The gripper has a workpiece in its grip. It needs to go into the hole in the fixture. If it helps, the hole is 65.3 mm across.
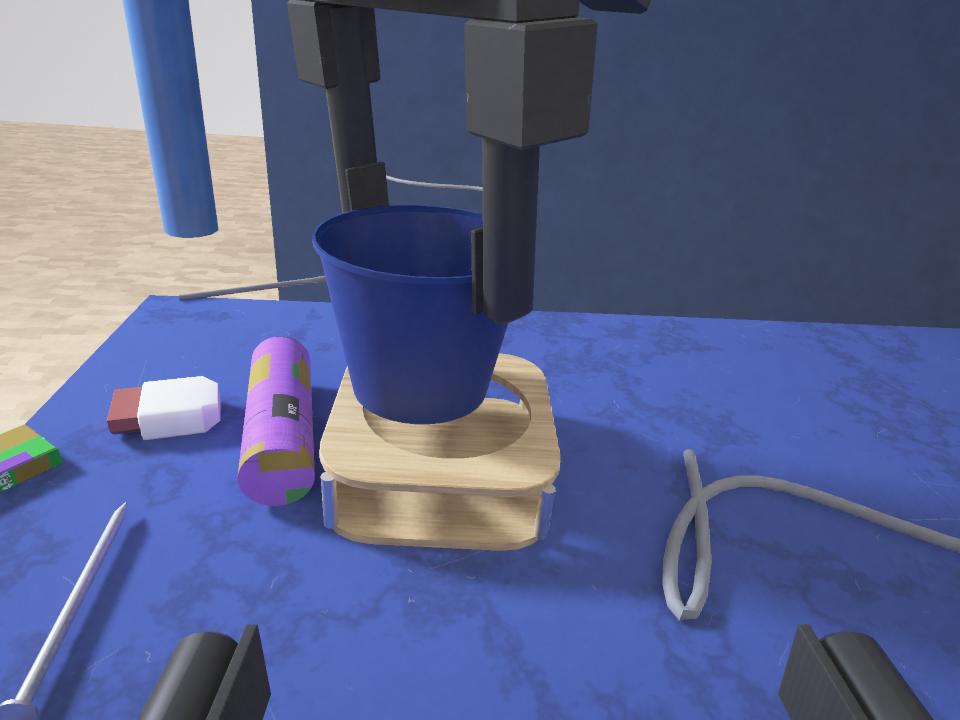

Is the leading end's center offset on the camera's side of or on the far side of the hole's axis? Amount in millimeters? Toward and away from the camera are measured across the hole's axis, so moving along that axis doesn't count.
Far side, 9.1 mm
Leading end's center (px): [420, 386]
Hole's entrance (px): [447, 406]
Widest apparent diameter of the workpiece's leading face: 133 px
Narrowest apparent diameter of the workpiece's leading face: 70 px
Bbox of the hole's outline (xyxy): [362, 364, 531, 458]
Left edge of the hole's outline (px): [363, 402]
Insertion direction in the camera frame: [-0.07, 0.86, 0.50]
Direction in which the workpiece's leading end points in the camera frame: [-0.07, 0.86, 0.50]
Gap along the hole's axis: 2.9 mm
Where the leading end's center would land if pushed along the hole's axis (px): [420, 392]
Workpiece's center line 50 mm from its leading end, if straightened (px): [424, 267]
